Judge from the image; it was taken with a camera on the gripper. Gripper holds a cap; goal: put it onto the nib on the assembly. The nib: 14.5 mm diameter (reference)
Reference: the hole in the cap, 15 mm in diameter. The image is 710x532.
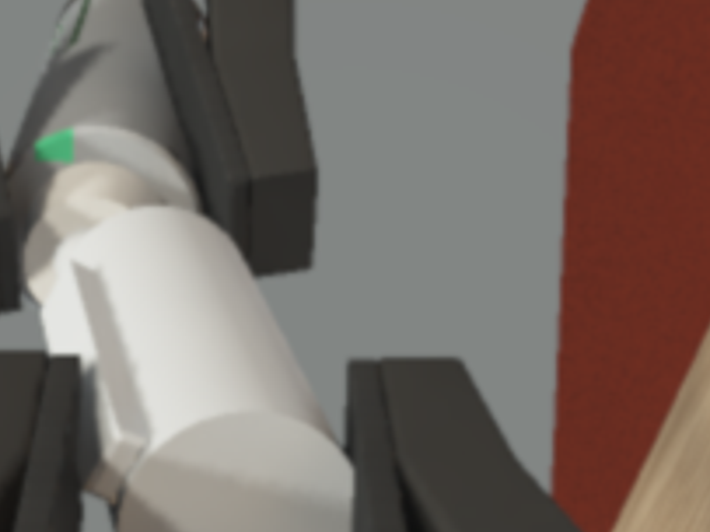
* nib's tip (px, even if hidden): (87, 285)
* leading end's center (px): (154, 297)
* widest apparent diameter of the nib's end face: 47 px
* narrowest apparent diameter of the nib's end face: 43 px
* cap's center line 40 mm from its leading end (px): (221, 472)
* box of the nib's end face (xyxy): [64, 263, 110, 306]
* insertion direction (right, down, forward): [-0.05, -0.36, 0.93]
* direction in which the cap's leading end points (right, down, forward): [-0.21, -0.36, 0.91]
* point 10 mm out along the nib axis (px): (80, 320)
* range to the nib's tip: 20.1 cm
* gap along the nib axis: 4.1 mm
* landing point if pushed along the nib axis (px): (155, 283)

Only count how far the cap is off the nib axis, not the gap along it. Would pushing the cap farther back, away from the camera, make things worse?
No

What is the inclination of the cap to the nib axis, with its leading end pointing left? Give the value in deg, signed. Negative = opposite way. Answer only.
9

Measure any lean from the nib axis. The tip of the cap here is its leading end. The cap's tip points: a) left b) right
a
